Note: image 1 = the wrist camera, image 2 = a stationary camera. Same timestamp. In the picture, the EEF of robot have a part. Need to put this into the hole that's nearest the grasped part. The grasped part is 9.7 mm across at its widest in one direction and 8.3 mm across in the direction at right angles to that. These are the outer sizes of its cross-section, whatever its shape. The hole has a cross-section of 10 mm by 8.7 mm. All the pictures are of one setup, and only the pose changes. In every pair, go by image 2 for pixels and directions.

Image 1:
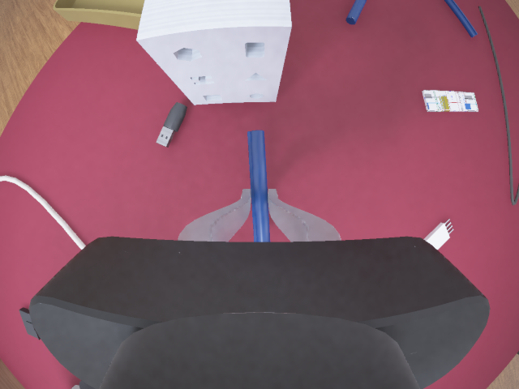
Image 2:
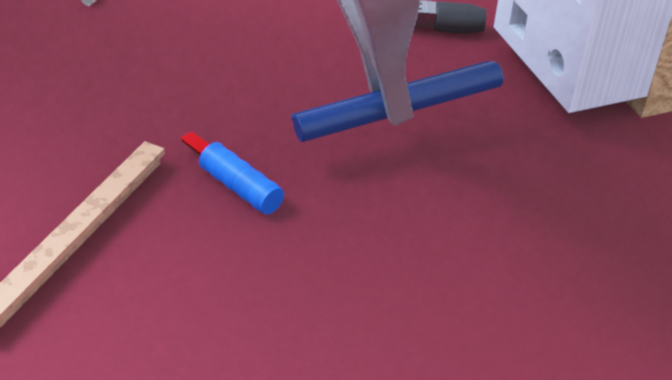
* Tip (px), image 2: (497, 73)
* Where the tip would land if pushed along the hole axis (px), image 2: (556, 62)
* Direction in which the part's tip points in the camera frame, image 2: [0.92, -0.28, 0.28]

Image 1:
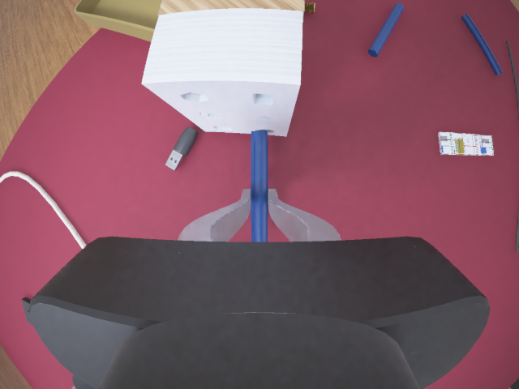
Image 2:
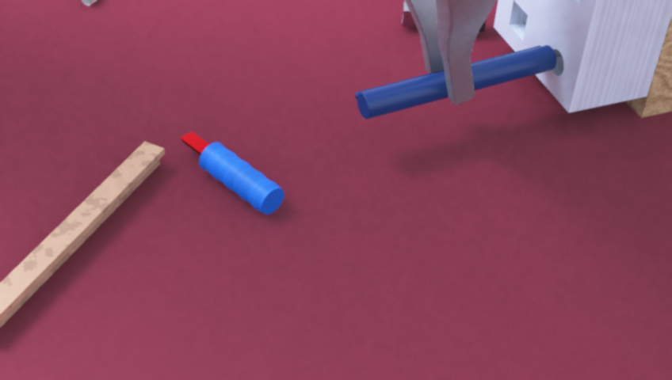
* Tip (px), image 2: (549, 57)
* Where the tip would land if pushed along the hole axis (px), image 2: (550, 57)
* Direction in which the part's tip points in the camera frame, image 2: [0.90, -0.26, 0.34]

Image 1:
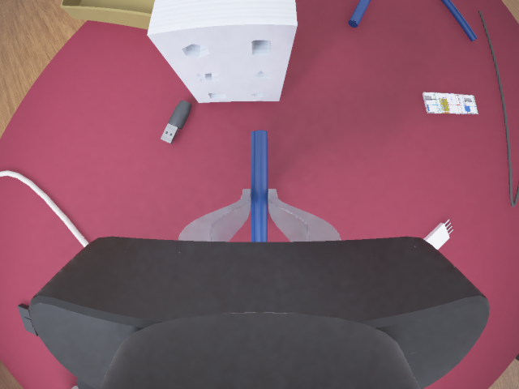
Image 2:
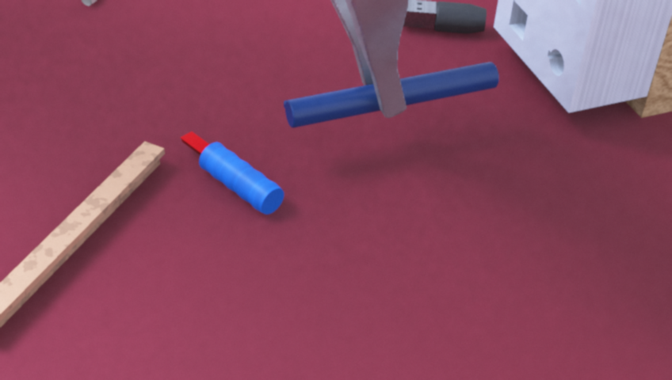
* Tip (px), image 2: (493, 74)
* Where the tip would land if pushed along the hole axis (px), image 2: (556, 62)
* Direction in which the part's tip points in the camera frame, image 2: [0.94, -0.21, 0.29]

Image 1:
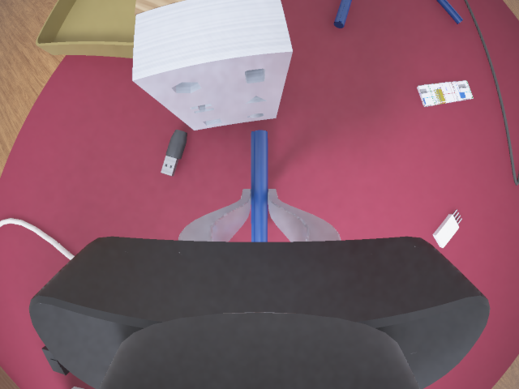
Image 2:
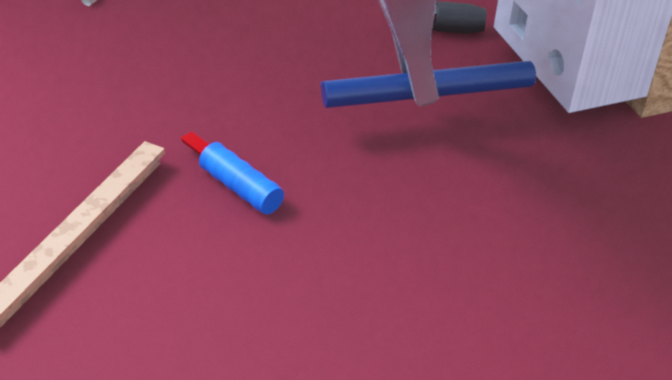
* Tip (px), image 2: (531, 73)
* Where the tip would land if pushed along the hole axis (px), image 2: (557, 68)
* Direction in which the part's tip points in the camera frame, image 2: [0.97, -0.12, 0.19]

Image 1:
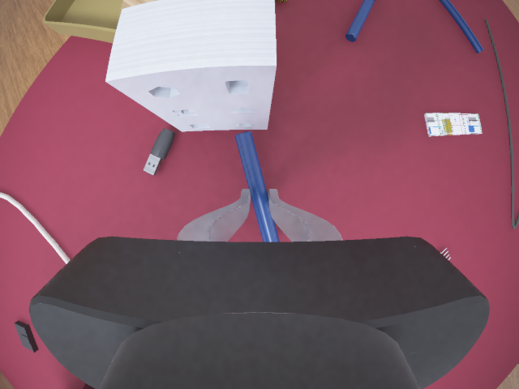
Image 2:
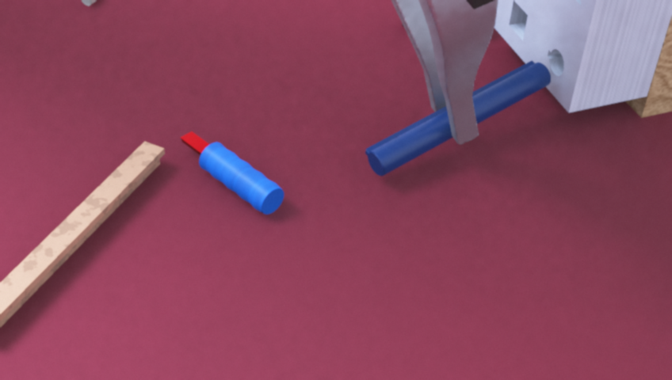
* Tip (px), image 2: (542, 73)
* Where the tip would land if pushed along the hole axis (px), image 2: (551, 71)
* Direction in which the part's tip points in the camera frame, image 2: [0.82, -0.45, 0.37]

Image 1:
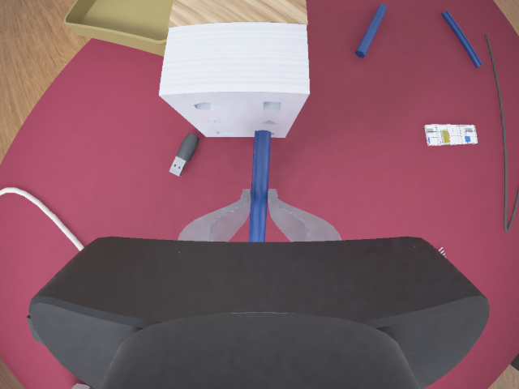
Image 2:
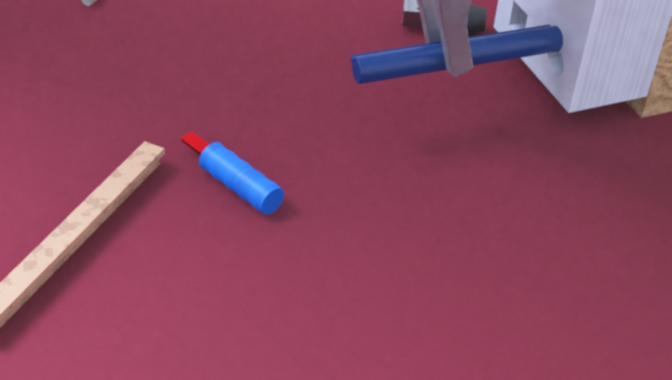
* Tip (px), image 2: (557, 38)
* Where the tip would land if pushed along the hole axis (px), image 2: (557, 38)
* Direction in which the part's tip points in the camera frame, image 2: [0.95, -0.18, 0.26]
